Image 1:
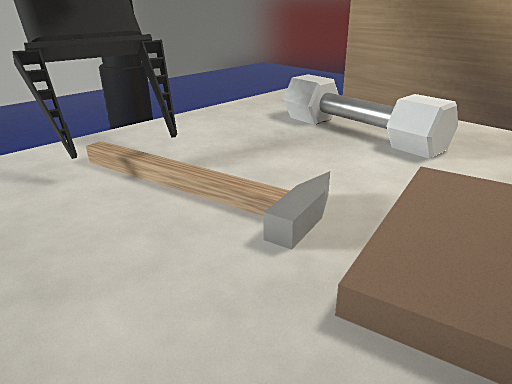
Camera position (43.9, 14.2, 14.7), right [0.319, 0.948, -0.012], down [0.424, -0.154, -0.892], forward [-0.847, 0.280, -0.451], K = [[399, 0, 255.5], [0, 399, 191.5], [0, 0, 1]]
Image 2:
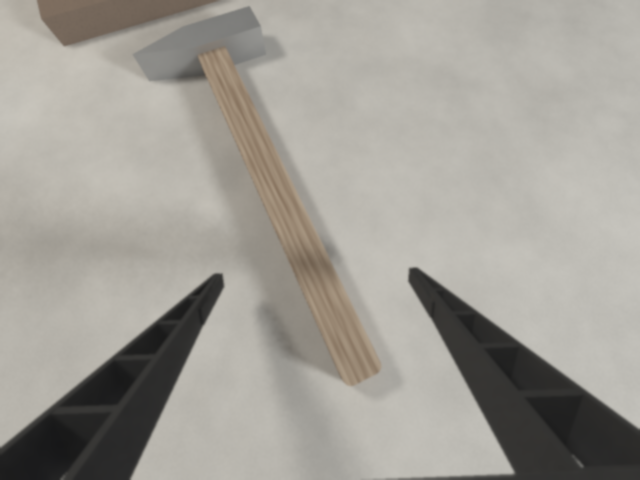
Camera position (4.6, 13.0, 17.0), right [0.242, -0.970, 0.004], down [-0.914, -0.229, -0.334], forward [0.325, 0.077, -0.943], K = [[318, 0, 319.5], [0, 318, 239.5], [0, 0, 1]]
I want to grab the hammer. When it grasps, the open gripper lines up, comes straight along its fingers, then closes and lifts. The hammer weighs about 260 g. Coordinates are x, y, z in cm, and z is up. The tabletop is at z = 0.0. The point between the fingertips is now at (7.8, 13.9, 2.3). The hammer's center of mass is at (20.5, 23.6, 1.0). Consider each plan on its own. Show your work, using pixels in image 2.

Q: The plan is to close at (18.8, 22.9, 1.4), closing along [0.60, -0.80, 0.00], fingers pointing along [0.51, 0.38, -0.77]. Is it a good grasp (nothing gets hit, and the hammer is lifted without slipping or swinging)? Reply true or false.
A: Open fingertips: (153, 101) and (286, 60)
Their height above the table: 1.4 cm
Way in: clear.
The fingers overlap it by 0.6 cm from their tips.
Width at the pads: 1.8 cm
Once gripped, the pads press on it head-on.
Weight: about 260 g
Center of mass: (220, 64)
The pads can hold that.
Answer: true

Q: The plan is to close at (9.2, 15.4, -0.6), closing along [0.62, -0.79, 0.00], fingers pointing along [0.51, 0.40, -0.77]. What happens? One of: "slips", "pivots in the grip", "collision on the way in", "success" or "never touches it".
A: Open fingertips: (225, 289) and (365, 230)
Their height above the table: -0.6 cm
Way in: a finger hits the table at (222, 305).
Answer: collision on the way in

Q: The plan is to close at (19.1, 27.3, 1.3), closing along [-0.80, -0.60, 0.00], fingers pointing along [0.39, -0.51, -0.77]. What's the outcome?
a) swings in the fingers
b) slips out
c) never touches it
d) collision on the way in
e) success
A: Open fingertips: (143, 21) and (176, 115)
Their height above the table: 1.3 cm
Way in: clear.
The fingers overlap it by 1.3 cm from their tips.
Width at the pads: 0.7 cm
Once gripped, the pads press on it about 15° from head-on.
Weight: about 260 g
Center of mass: (220, 64)
The pads can hold that.
Answer: e

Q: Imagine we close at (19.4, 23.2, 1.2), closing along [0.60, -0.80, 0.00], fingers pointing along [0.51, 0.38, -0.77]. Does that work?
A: Open fingertips: (154, 95) and (284, 55)
Their height above the table: 1.2 cm
Way in: clear.
The fingers overlap it by 0.8 cm from their tips.
Width at the pads: 1.8 cm
Once gripped, the pads press on it head-on.
Weight: about 260 g
Center of mass: (220, 64)
The pads can hold that.
Answer: Yes.

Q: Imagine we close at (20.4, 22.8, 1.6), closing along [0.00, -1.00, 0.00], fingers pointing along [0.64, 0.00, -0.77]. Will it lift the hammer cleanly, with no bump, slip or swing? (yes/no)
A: Open fingertips: (167, 47) and (295, 72)
Their height above the table: 1.6 cm
Way in: a finger hits the hammer at (156, 49).
Answer: no
